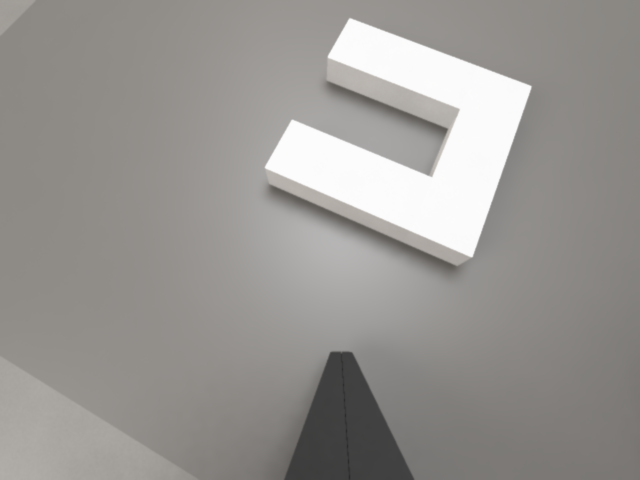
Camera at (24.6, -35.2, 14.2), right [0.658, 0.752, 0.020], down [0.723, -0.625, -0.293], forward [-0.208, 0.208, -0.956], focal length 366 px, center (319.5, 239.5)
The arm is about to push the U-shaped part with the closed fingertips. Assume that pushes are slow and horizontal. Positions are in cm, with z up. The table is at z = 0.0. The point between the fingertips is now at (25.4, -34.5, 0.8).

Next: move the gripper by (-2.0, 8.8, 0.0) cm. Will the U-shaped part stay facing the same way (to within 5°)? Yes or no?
No
